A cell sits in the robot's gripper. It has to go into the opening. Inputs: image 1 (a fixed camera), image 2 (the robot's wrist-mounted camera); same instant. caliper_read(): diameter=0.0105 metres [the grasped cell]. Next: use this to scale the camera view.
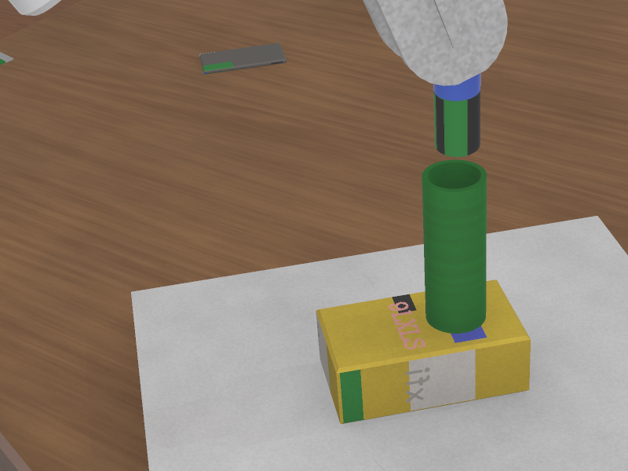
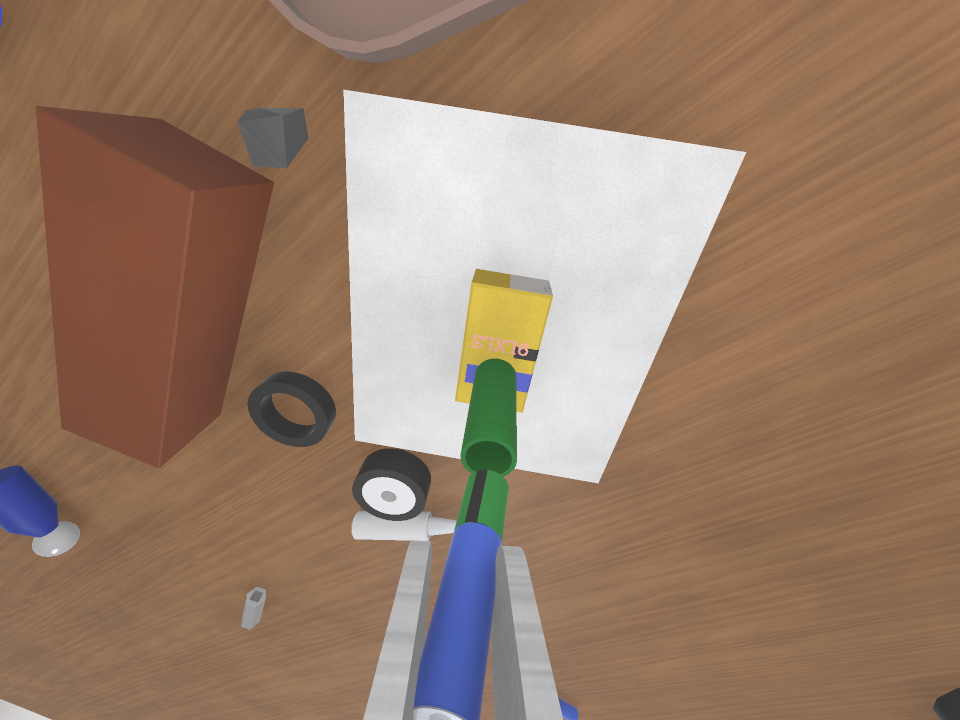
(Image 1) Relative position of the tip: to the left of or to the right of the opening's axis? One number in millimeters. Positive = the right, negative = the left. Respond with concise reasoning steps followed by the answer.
Tip at (457, 145), opening at (454, 175)
Gap along the axis ≈ 7.5 mm
Pushed straight in, it lands at (457, 173)
Its miss has a component of 3.6 px to the right
Scale that way ≈ 4.29 px/mm
Offset = 3.6 / 4.29 = 0.8 mm
=> 0.8

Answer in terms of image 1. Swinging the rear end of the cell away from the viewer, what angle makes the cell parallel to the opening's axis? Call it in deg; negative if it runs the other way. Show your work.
Tip at (457, 145)
10 mm back along its center line: (457, 108)
If it were straight, that would be at (457, 106)
The difference has a component of 1.9 px toward the viewer
At about 1.98 px/mm, that's 1.9 / 1.98 = 1.0 mm
Its rear end leans asin(1.0 / 10) = 6° that way, so its tip points away from the viewer
=> 6
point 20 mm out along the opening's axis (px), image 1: (453, 98)
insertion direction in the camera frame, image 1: [0.07, 0.84, 0.53]
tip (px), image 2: (488, 484)
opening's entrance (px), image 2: (488, 458)
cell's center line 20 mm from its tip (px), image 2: (473, 561)
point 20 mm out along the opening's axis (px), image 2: (482, 527)
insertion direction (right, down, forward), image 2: [0.10, -0.47, 0.88]
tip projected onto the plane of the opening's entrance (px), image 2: (489, 461)
